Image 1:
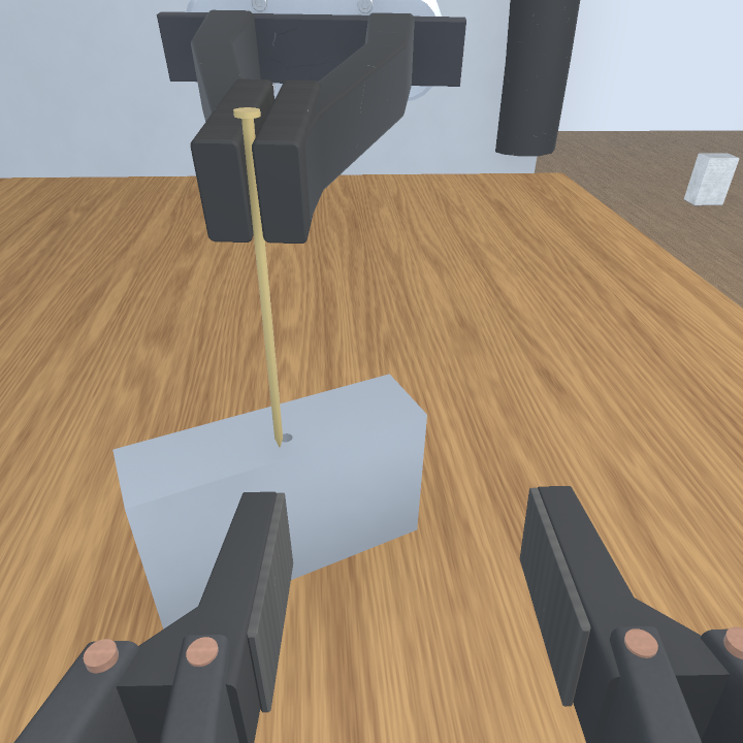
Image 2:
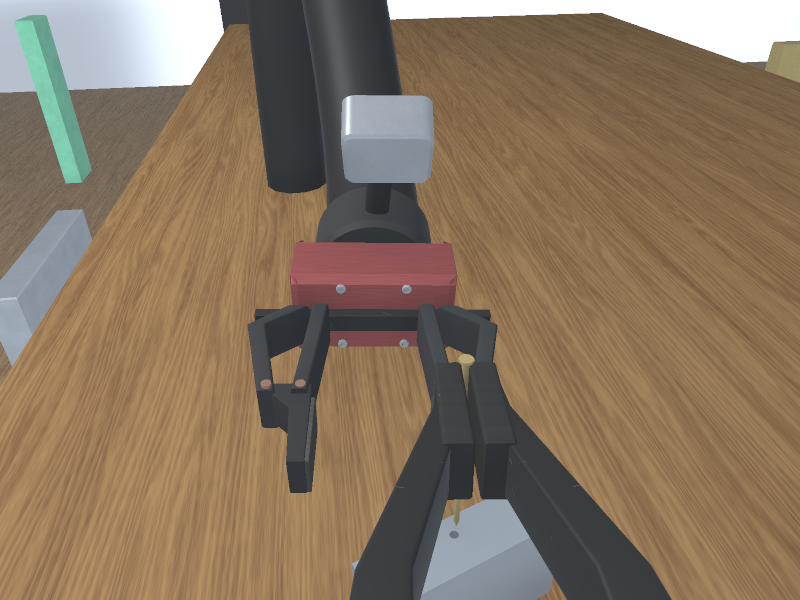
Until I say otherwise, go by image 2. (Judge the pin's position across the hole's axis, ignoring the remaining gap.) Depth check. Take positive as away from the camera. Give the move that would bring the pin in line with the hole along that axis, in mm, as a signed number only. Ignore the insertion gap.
-4
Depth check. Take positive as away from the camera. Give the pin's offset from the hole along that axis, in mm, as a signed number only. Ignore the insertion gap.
+4
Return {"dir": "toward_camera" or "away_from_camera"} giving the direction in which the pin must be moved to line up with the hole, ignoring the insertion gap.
{"dir": "toward_camera"}
